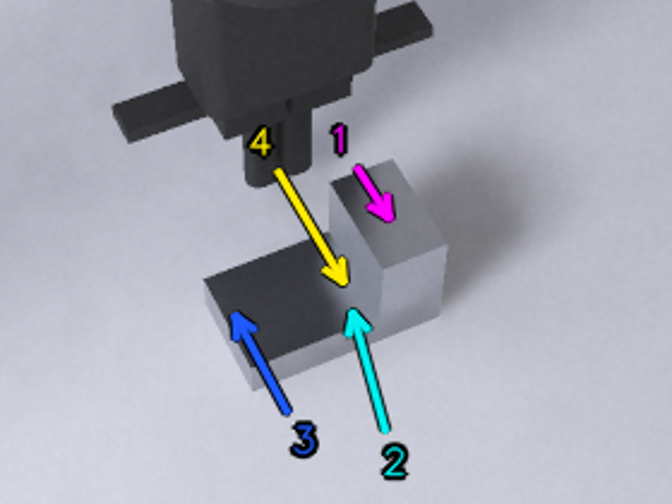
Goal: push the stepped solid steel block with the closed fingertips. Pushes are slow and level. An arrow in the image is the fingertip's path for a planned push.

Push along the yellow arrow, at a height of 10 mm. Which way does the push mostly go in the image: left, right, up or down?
down

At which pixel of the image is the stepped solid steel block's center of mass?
(346, 275)

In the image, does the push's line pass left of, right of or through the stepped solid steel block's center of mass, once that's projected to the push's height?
Through it

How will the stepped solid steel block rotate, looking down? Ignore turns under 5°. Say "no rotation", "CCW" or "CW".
no rotation
